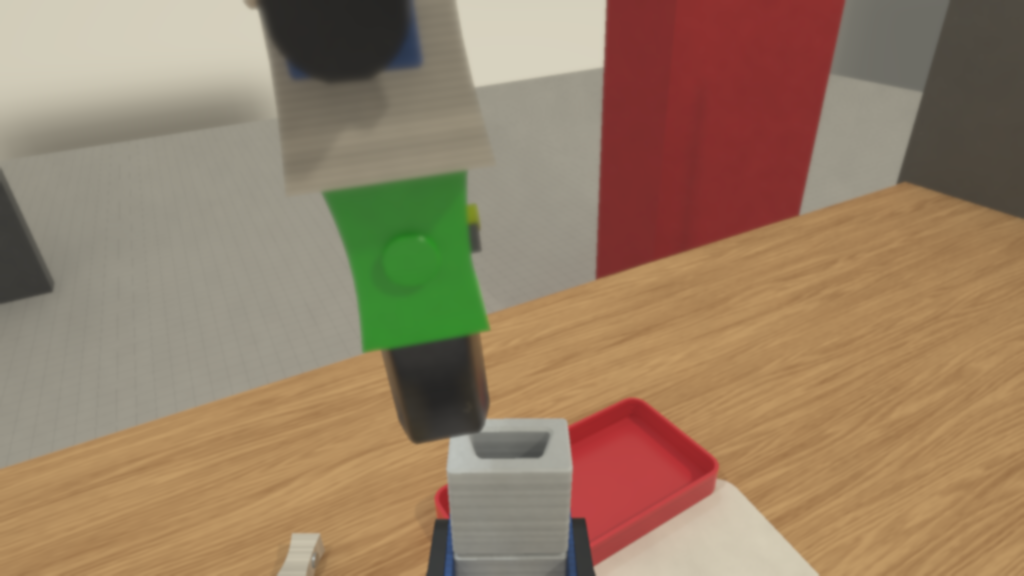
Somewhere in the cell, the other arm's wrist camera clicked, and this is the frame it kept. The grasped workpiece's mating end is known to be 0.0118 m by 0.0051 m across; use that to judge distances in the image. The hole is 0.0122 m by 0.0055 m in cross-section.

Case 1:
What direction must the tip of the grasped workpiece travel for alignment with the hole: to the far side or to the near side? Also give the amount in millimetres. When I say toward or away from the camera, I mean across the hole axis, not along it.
Far side, 8 mm

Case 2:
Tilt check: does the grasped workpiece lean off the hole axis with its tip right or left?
Right

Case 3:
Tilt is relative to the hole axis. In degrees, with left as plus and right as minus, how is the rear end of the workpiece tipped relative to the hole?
+5°

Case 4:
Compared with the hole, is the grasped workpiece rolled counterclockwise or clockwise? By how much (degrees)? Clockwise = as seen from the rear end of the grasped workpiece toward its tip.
Counterclockwise, 9°

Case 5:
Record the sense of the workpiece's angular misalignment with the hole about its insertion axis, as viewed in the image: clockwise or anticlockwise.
anticlockwise
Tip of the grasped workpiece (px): (446, 424)
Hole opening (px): (509, 442)
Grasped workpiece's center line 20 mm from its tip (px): (419, 288)
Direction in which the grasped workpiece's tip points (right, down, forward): [0.09, 0.85, 0.52]
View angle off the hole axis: 46°
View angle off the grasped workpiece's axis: 48°
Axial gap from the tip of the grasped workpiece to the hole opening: 11 mm
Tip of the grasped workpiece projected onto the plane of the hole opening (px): (451, 489)
